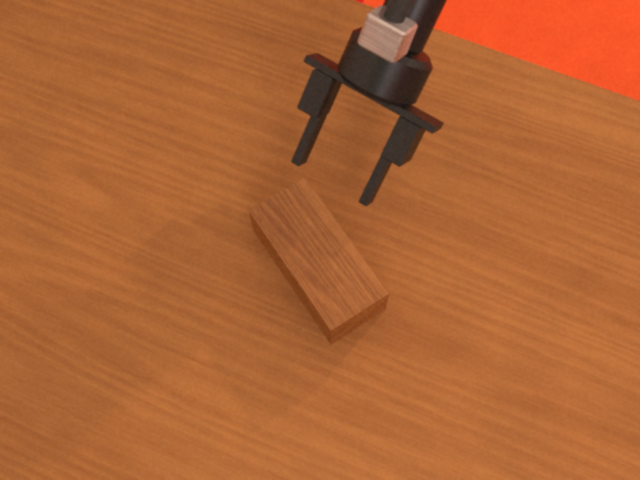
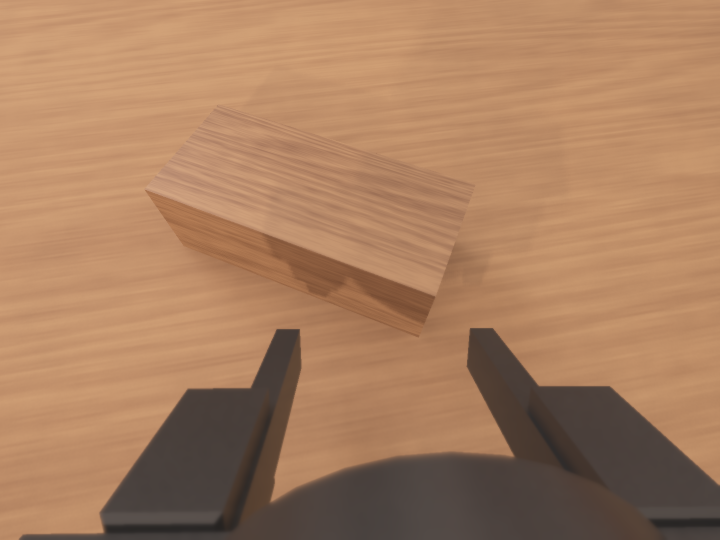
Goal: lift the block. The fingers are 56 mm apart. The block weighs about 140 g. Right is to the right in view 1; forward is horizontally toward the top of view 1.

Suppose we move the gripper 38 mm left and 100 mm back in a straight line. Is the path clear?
No.
